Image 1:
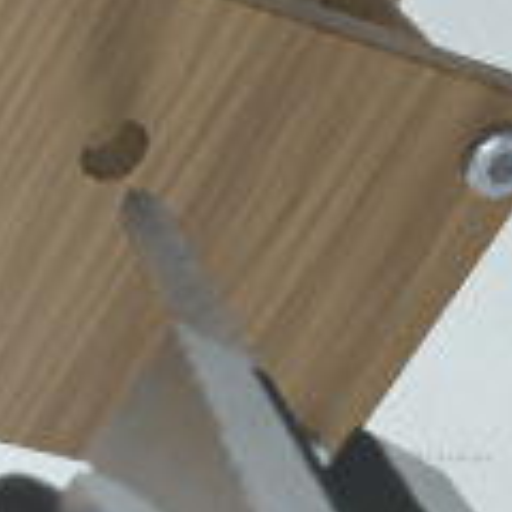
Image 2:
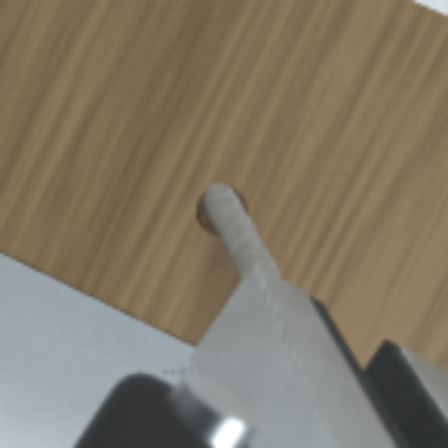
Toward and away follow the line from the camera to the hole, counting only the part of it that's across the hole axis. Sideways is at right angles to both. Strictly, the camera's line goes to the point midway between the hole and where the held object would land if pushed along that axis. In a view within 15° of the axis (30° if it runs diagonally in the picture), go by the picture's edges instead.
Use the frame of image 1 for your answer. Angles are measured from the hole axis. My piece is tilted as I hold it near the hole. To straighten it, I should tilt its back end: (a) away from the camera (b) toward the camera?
a
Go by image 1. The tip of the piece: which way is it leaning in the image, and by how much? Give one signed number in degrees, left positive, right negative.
-2°
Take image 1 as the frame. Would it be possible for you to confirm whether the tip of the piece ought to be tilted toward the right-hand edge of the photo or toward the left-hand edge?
It ought to be tilted toward the left-hand edge.
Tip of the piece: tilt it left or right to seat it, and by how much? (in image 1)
Left by 2°
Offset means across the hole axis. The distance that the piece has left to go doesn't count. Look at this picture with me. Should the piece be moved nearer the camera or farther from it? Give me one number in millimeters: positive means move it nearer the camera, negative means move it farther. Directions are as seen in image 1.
+2.9 mm
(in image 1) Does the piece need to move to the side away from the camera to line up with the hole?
No
